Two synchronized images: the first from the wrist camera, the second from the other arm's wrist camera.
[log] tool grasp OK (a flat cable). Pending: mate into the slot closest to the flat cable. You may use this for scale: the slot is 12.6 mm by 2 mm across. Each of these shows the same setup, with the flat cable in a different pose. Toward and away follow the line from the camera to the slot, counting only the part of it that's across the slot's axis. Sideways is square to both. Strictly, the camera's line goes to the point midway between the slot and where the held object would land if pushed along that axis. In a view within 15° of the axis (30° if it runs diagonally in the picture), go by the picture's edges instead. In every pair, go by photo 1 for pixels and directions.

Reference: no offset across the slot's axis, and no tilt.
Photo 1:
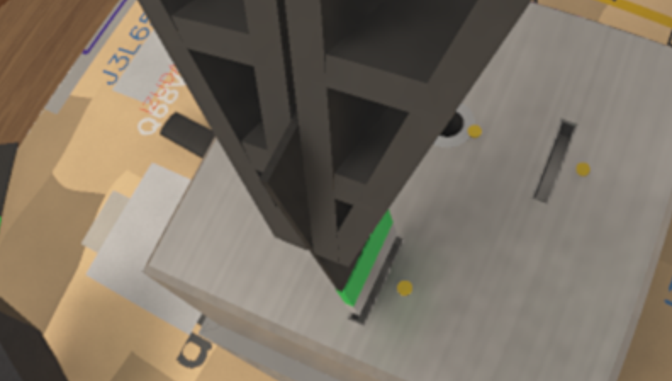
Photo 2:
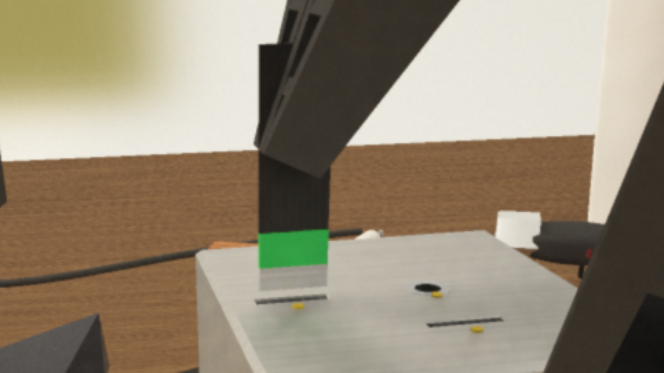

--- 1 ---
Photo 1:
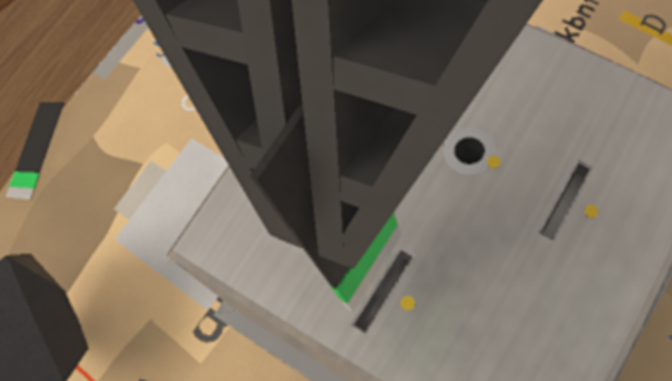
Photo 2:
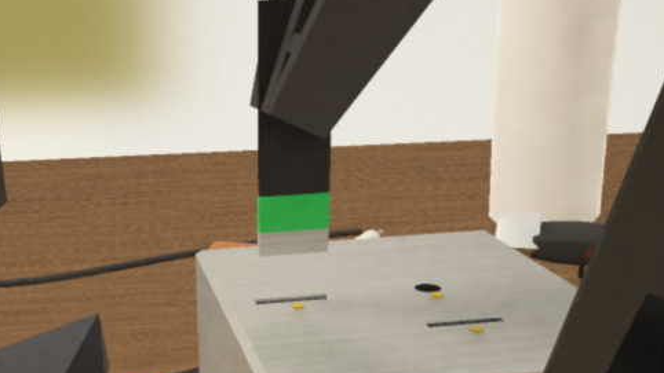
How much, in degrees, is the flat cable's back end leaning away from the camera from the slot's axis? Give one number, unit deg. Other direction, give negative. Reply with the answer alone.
0
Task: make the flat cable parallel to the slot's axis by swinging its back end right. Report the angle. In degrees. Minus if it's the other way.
0
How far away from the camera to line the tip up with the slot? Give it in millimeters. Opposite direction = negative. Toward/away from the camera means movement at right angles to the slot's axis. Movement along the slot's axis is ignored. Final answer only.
0.0
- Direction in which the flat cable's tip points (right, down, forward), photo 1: [0.20, 0.31, 0.93]

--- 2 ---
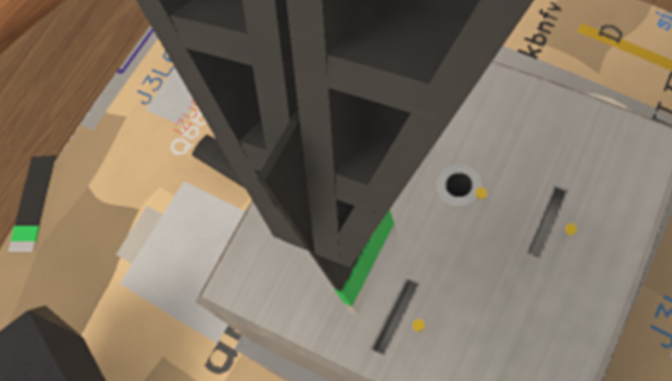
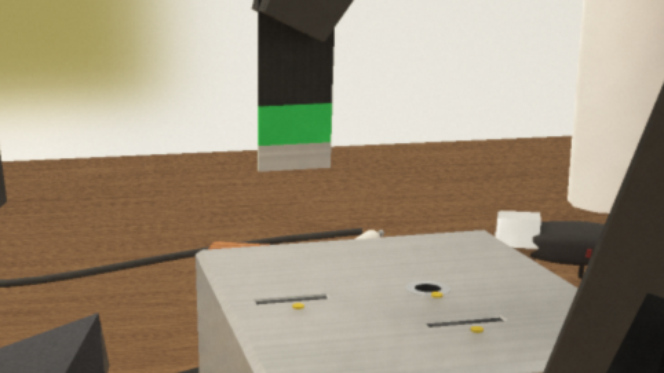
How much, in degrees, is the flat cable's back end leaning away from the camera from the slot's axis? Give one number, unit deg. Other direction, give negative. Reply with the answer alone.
0
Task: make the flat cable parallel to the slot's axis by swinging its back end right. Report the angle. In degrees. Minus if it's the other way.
0
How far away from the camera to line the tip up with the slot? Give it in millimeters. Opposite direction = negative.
0.1
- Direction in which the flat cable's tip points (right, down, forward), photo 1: [0.20, 0.31, 0.93]

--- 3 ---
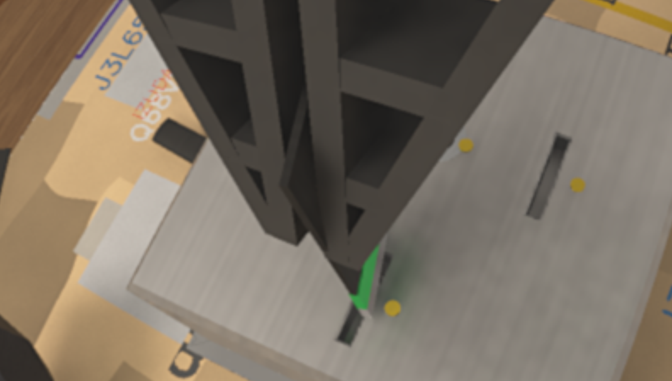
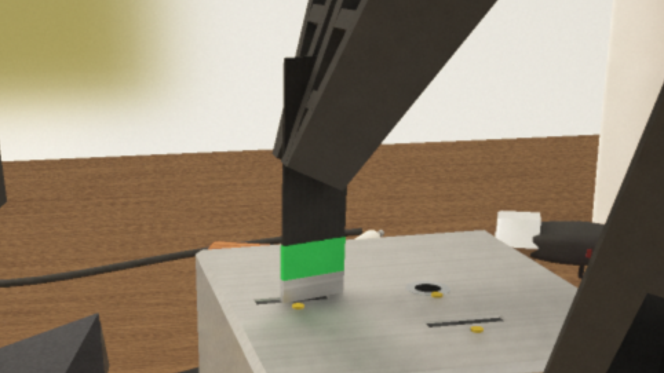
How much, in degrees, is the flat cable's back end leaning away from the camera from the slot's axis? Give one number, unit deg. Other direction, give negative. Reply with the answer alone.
0
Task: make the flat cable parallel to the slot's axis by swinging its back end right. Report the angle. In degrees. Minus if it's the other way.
0
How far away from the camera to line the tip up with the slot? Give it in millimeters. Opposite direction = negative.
-2.1
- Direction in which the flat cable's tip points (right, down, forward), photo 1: [0.20, 0.31, 0.93]

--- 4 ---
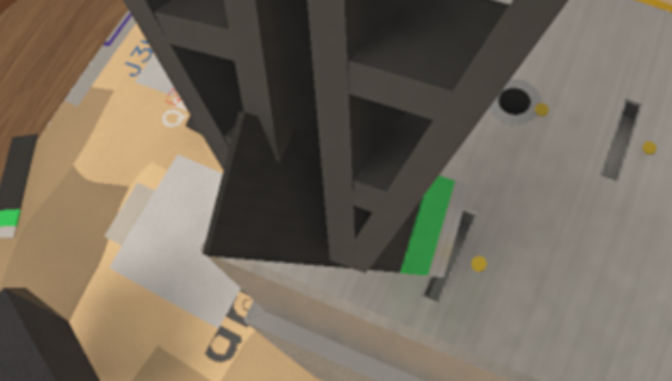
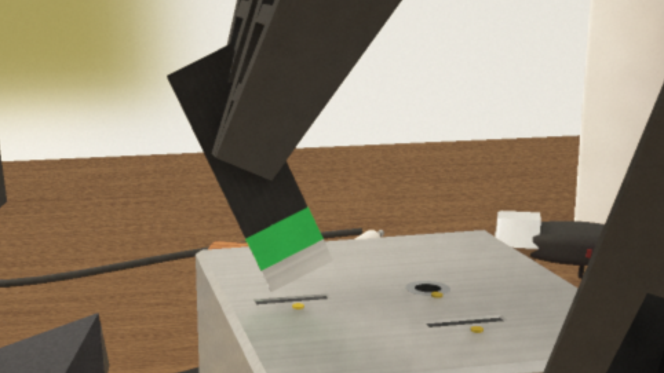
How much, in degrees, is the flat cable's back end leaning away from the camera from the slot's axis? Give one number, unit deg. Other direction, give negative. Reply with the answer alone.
-12
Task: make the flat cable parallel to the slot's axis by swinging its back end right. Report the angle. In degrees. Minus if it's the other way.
26
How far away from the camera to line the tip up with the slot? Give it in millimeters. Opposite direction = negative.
-1.5
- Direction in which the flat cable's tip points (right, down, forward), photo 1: [0.60, 0.05, 0.80]
